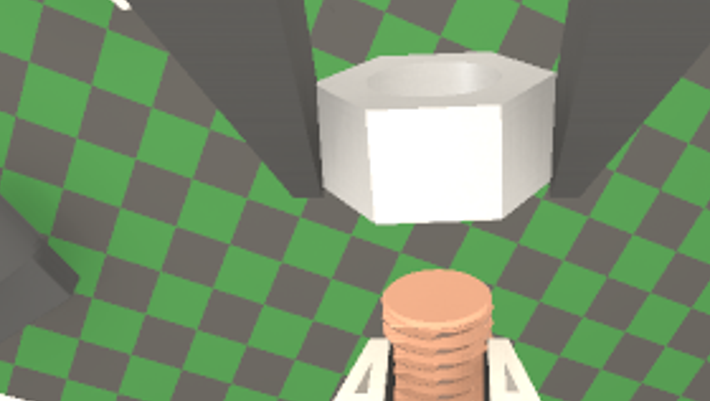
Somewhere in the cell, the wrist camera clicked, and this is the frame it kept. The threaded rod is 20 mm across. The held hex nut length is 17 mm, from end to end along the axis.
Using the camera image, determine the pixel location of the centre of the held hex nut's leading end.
(438,184)

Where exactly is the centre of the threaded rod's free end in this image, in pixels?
(436,294)

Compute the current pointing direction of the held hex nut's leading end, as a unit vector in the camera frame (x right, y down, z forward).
[0.04, 0.89, 0.46]

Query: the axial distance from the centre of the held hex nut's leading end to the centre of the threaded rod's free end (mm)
21.9 mm

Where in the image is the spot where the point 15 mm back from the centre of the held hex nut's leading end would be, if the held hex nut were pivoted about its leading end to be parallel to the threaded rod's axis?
(436,92)

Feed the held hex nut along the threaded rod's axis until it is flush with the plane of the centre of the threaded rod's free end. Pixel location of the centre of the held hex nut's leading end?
(441,301)

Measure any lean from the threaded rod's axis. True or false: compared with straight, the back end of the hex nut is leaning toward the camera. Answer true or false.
false

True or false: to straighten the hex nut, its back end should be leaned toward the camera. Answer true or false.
true

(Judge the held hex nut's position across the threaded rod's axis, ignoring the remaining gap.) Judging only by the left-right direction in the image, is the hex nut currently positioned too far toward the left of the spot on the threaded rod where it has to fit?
No

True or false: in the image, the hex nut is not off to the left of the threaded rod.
True

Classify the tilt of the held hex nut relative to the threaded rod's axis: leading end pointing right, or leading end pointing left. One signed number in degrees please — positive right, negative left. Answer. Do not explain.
1

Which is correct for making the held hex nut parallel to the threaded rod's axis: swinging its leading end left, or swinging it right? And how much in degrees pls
left, 1 degree

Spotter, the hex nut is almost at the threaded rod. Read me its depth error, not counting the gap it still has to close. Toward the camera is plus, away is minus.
+2.4 mm

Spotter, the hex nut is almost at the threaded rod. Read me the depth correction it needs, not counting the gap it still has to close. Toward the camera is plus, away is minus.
-2.4 mm
